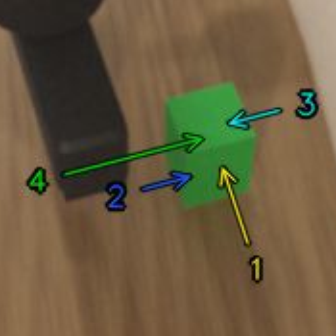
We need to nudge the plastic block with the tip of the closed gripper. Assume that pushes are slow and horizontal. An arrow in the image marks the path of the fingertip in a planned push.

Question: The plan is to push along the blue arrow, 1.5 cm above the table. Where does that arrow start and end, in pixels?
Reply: From (142, 189) to (189, 177)

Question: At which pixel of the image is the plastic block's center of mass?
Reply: (208, 146)

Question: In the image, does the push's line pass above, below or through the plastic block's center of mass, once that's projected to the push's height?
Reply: Below it

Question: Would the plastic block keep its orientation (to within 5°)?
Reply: No.
